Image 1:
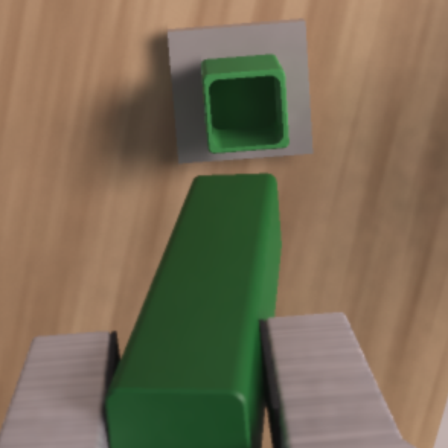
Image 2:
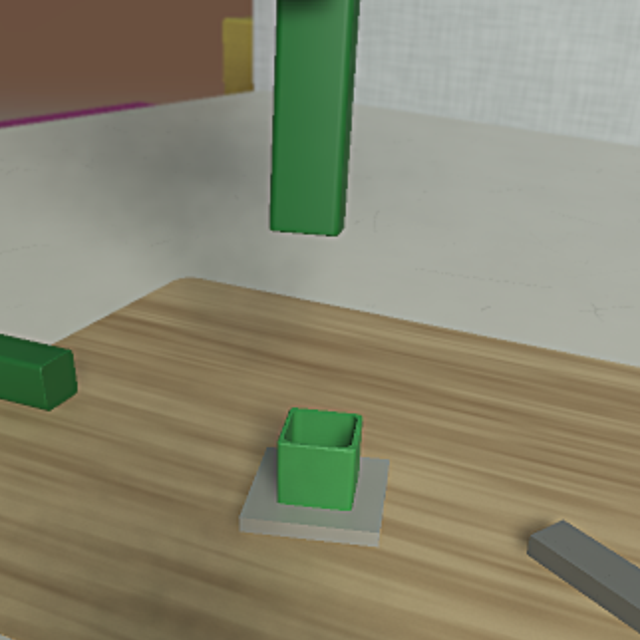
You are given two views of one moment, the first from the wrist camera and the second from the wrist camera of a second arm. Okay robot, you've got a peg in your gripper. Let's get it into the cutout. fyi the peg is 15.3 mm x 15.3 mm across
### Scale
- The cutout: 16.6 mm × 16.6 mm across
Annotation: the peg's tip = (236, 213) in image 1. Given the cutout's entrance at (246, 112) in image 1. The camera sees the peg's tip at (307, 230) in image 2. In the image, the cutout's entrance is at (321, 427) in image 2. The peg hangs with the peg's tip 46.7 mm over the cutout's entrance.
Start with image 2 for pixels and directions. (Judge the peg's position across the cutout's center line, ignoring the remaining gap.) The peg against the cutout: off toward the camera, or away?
away
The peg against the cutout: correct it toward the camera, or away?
toward the camera
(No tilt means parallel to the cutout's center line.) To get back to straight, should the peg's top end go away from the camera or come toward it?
Toward
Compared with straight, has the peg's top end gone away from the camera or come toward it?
Away
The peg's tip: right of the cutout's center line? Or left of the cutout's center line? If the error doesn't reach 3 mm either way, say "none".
left
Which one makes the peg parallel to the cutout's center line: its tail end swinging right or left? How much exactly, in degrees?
left, 1°
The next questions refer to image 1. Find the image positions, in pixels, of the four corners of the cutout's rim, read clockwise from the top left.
(208, 80), (279, 74), (284, 143), (213, 149)
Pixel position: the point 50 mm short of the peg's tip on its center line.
(200, 368)
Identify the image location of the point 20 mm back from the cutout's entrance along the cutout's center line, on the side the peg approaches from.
(253, 137)
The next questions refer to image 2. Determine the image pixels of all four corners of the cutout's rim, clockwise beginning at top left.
(294, 409), (358, 415), (351, 448), (282, 441)
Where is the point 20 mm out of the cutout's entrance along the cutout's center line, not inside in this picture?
(324, 353)
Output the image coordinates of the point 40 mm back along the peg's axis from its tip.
(318, 26)
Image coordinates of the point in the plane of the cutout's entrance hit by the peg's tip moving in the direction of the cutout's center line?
(302, 414)
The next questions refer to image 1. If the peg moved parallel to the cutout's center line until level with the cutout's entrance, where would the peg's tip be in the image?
(223, 137)
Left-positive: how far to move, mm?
-6.4 mm
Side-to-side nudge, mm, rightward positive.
6.4 mm
